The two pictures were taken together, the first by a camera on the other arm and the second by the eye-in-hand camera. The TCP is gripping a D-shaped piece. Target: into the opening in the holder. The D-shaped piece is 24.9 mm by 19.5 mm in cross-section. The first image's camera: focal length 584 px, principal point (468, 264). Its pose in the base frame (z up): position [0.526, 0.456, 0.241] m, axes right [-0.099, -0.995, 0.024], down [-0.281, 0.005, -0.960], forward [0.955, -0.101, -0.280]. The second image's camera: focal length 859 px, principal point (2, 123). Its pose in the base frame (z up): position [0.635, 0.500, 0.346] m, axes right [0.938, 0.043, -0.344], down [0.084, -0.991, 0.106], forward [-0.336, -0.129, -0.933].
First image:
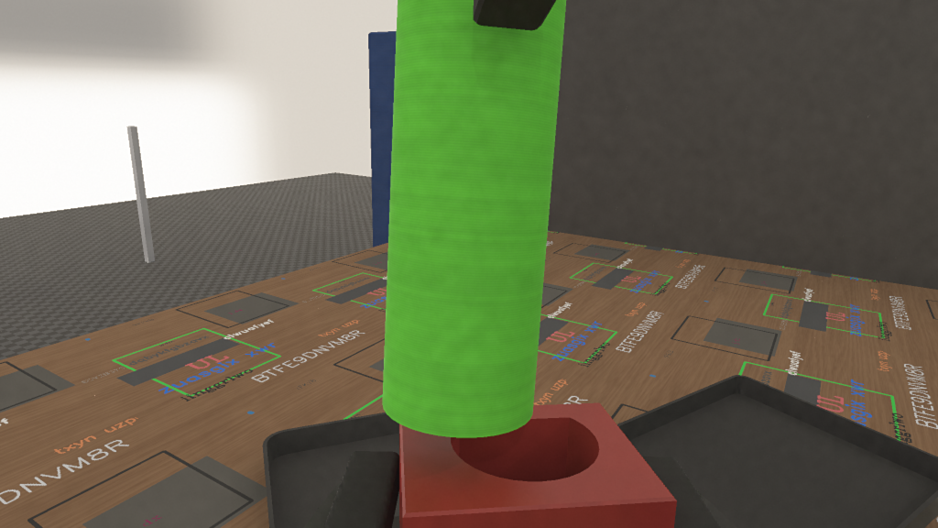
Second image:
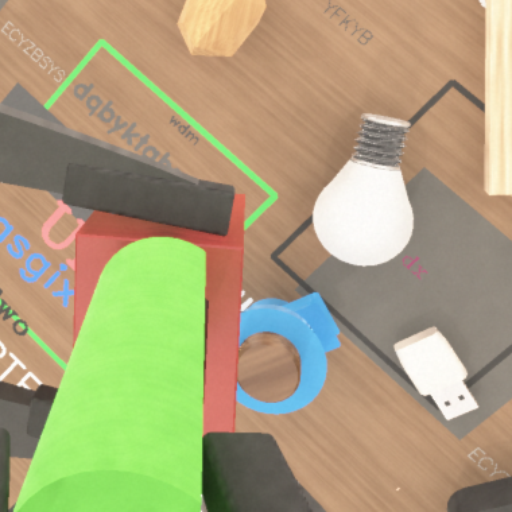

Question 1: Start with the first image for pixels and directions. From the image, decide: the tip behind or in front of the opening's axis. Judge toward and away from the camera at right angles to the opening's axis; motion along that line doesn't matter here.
in front

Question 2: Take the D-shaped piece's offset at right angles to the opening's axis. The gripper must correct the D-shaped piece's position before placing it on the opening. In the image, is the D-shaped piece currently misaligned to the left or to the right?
To the left

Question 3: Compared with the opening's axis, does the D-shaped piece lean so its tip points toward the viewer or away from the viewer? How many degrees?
toward, 3 degrees

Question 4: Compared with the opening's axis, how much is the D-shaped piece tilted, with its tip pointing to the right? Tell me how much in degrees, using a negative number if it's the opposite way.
-2

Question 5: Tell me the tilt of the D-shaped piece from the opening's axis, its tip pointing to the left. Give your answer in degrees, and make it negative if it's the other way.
2
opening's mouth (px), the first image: (524, 439)
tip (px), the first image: (458, 403)
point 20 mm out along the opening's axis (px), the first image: (529, 328)
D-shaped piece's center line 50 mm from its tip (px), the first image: (476, 92)
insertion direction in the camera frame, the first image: [-0.02, 0.98, 0.21]
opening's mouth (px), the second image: (167, 348)
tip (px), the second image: (163, 302)
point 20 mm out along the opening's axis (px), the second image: (157, 391)
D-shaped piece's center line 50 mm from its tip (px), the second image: (143, 443)
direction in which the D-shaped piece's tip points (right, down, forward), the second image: [0.23, -0.16, 0.96]
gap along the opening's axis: 7 mm
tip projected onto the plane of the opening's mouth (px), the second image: (167, 290)
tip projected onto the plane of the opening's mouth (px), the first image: (457, 443)
